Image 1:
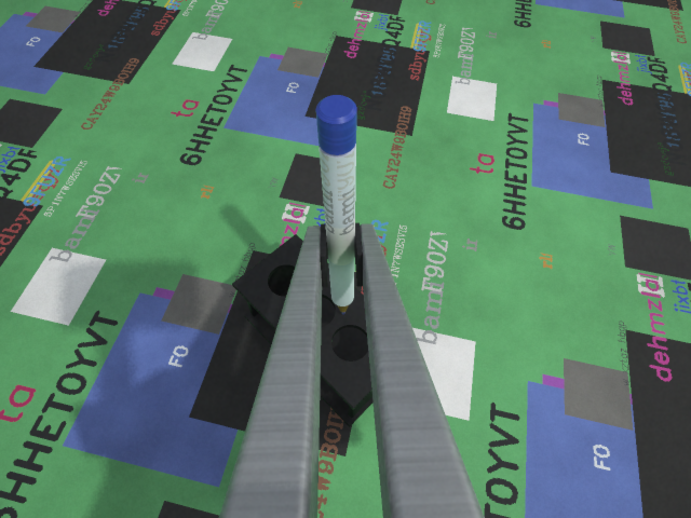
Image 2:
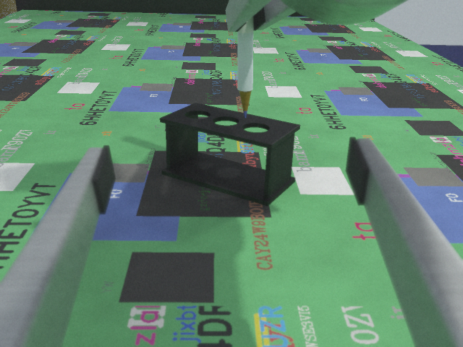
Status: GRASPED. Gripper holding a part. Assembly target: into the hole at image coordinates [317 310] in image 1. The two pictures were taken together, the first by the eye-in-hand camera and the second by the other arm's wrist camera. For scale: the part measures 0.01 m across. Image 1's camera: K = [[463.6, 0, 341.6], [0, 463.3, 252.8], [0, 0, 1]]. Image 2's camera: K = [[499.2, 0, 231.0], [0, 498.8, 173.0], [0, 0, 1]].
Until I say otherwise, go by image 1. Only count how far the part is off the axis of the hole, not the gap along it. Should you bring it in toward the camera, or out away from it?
Out away from it
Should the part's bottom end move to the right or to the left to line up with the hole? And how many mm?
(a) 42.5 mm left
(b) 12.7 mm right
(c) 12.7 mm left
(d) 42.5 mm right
c
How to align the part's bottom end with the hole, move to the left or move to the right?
Left
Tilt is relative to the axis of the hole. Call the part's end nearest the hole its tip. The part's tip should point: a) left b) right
a
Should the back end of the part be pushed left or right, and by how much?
Right, 2°
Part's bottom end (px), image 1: (343, 313)
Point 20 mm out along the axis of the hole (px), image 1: (316, 292)
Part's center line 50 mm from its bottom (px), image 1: (341, 262)
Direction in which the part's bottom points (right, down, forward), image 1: [0.02, 0.51, 0.86]
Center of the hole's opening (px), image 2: (225, 120)
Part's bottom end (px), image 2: (245, 117)
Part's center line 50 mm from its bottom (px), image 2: (245, 42)
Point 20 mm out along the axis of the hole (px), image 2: (226, 91)
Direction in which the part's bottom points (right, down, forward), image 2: [0.01, 0.90, 0.44]
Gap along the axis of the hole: 2.5 mm
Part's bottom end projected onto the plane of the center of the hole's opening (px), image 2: (245, 121)
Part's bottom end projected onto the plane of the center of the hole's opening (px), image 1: (343, 315)
